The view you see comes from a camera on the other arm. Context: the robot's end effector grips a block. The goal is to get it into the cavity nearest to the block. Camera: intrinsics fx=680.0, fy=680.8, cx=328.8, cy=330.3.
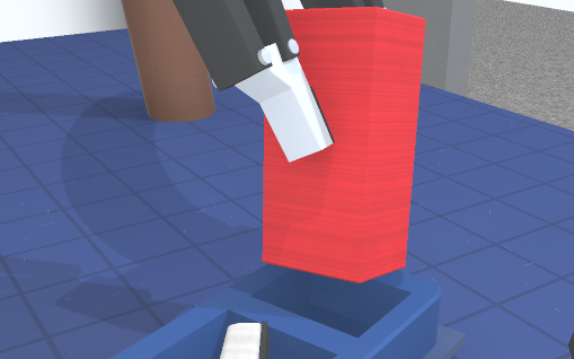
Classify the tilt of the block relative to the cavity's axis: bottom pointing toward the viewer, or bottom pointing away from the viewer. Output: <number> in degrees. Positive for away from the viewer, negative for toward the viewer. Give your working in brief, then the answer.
If it were straight, the block would be seen about 62° from end-on
It's seen about 76° from end-on
Its back end leans 76 - 62 = 14° away from the viewer, so its bottom points toward the viewer
=> -14
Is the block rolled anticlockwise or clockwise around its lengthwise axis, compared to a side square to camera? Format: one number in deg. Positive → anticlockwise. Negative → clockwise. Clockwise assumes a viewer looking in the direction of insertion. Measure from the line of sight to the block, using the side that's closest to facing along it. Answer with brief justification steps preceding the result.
Across its bottom, its midline runs from (289, 256) to (382, 275)
Square to the camera, that would run from (278, 262) to (389, 268)
So it's rolled about 34° clockwise
=> -34
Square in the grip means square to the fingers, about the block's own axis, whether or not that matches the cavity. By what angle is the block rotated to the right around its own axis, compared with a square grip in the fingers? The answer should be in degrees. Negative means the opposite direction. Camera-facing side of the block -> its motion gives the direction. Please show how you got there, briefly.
Across its bottom, its midline runs from (289, 256) to (382, 275)
Square in the fingers, that would run from (287, 256) to (384, 274)
So it's rolled about 5° to the left
=> -5
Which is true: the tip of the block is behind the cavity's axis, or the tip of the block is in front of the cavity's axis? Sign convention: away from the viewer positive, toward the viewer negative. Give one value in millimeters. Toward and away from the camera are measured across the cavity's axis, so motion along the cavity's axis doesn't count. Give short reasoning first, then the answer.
Bottom at (333, 265), cavity at (331, 294)
Gap along the axis ≈ 8.4 mm
Pushed straight in, it lands at (333, 284)
Its miss has a component of 9.9 px away from the viewer
Scale that way ≈ 1.29 px/mm
Offset = 9.9 / 1.29 = 7.7 mm
=> 7.7
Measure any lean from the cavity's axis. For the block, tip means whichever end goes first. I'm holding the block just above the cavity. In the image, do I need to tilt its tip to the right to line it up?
Yes
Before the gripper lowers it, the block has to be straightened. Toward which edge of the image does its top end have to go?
Left
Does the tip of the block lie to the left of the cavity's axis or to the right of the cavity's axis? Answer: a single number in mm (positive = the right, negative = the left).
1.1
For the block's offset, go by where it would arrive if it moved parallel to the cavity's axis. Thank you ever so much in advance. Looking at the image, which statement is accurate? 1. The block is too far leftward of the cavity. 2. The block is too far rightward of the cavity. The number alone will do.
2
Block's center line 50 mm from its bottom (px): (340, 130)
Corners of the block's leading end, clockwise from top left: (264, 262), (312, 250), (402, 268), (359, 283)
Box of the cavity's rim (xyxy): [249, 258, 412, 338]
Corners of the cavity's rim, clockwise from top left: (249, 296), (308, 258), (412, 292), (358, 338)
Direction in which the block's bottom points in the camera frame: [-0.04, 0.94, 0.33]
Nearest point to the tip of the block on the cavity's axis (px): (331, 275)
